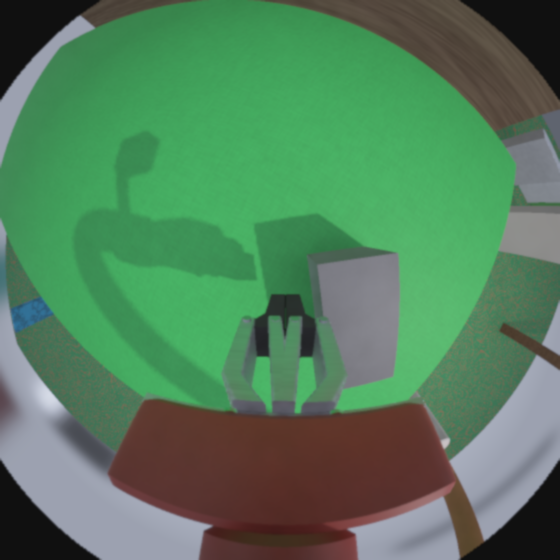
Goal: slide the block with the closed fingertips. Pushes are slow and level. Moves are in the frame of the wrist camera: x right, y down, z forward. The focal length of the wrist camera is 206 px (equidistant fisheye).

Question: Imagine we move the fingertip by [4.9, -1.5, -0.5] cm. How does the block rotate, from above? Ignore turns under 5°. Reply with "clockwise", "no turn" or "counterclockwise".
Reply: clockwise
